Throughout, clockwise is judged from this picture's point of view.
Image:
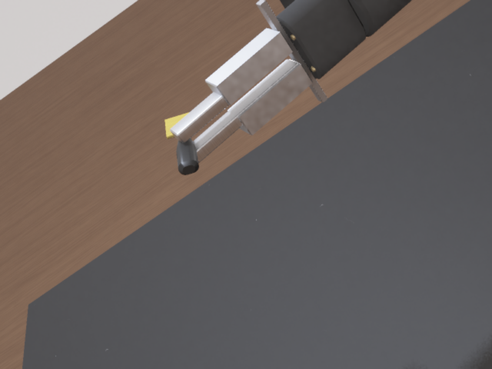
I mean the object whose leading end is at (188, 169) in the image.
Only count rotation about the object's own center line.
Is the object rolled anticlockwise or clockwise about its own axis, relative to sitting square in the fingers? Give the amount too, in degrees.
17 degrees clockwise
